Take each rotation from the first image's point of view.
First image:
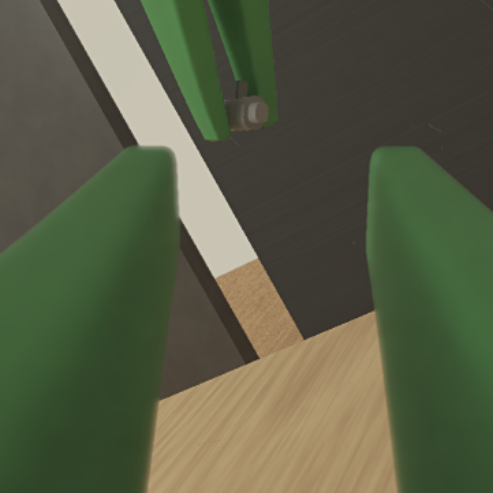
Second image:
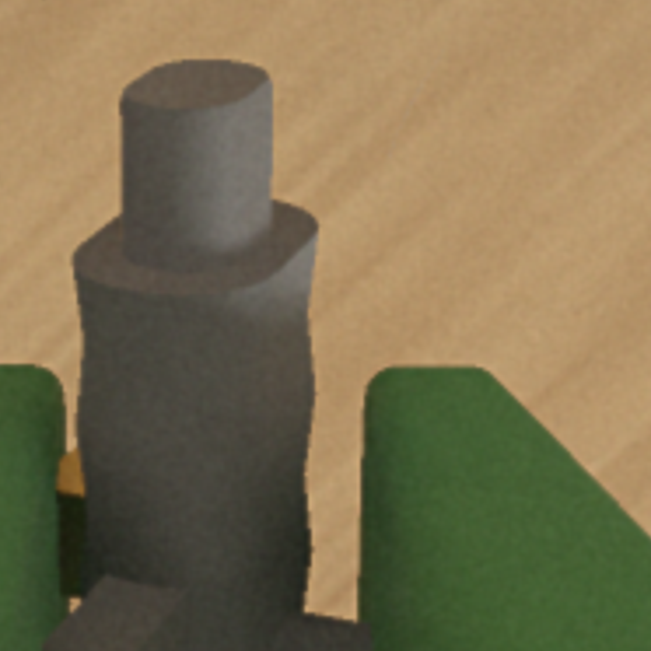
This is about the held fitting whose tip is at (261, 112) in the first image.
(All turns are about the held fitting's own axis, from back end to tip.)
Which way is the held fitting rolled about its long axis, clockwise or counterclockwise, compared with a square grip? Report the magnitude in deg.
20.9° clockwise
